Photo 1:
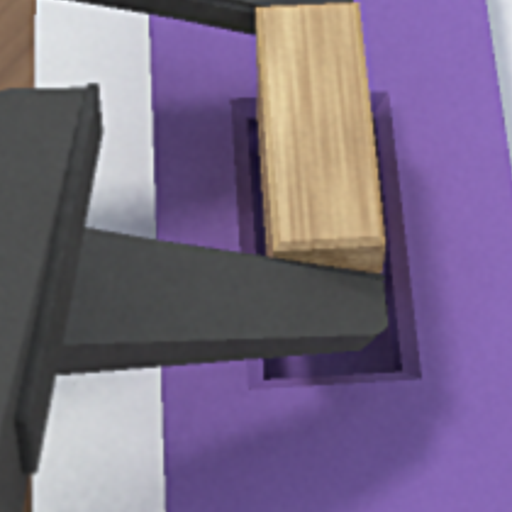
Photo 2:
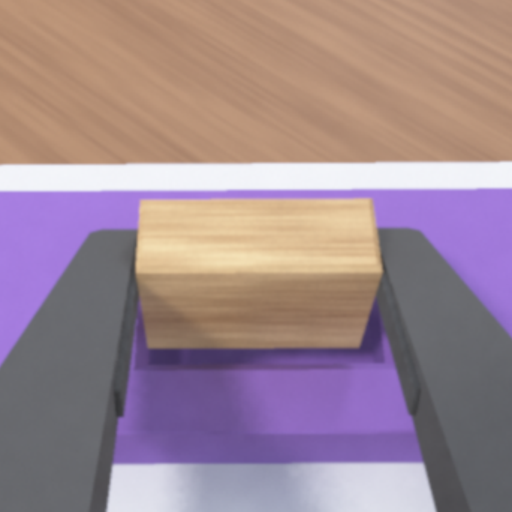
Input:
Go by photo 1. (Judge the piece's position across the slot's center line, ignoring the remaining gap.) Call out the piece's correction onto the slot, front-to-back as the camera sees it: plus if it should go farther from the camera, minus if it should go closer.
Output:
-2 mm
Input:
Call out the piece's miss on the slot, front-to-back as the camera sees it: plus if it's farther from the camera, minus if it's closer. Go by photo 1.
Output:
+2 mm
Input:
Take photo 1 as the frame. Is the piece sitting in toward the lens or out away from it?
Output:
out
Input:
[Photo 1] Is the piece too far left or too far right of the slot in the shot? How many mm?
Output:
Left, 1 mm
